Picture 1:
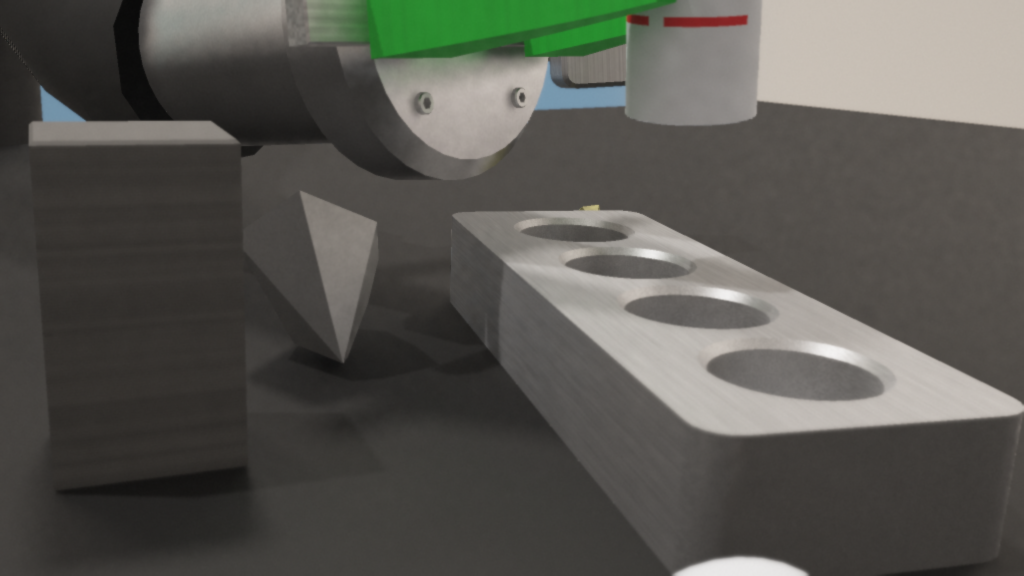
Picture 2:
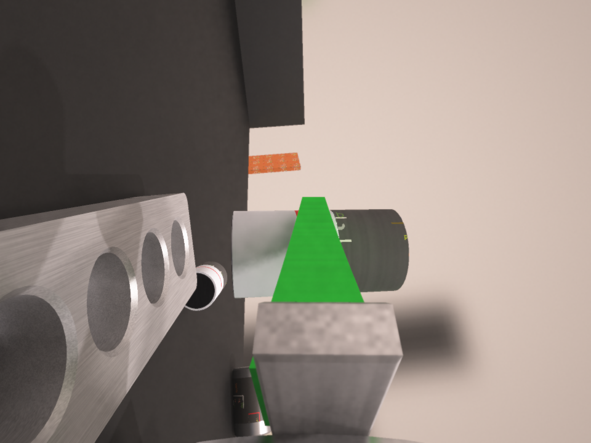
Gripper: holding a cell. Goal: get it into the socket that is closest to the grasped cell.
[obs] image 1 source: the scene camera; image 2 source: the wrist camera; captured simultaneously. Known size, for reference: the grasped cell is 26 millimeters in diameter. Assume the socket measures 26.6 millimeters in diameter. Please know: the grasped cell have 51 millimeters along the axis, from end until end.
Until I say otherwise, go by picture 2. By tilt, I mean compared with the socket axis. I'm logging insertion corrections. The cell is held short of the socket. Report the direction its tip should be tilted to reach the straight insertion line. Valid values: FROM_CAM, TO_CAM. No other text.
FROM_CAM
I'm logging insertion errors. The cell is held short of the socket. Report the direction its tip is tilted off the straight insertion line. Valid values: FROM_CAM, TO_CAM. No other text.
TO_CAM
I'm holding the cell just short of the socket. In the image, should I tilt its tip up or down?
Down
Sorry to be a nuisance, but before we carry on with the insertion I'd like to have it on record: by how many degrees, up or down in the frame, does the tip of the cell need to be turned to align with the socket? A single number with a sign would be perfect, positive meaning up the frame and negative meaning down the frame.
-4°
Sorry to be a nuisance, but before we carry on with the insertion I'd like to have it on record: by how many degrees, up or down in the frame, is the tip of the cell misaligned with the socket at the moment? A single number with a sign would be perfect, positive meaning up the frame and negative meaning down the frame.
+4°
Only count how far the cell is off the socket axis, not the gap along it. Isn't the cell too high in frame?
Yes
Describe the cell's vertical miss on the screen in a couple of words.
Too far up
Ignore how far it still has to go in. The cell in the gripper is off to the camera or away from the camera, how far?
Away from the camera, 5.5 mm.
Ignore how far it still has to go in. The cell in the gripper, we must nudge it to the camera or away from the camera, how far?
To the camera, 5.5 mm.
